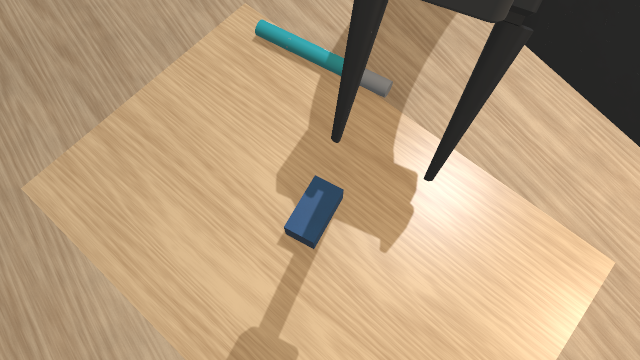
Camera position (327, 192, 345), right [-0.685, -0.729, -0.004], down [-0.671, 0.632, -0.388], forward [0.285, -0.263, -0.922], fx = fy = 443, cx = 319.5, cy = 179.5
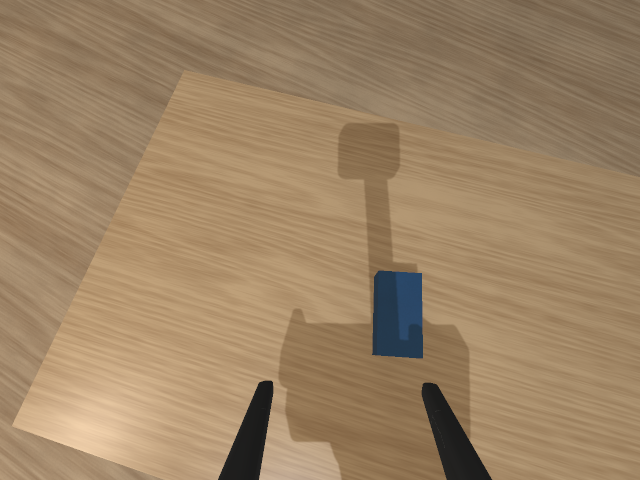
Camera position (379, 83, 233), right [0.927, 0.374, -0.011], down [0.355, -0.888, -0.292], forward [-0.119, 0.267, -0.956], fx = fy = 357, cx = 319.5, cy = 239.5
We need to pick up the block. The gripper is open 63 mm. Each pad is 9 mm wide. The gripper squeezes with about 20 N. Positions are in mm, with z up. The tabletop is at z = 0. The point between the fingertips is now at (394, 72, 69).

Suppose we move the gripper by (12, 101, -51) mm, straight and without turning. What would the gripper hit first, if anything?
Nothing

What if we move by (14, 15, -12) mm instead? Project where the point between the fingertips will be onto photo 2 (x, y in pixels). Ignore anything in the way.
(385, 364)

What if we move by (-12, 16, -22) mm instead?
(333, 340)

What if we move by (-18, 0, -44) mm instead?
(312, 366)

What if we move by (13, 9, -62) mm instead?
(366, 370)

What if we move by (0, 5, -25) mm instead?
(348, 371)

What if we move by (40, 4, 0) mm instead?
(440, 416)
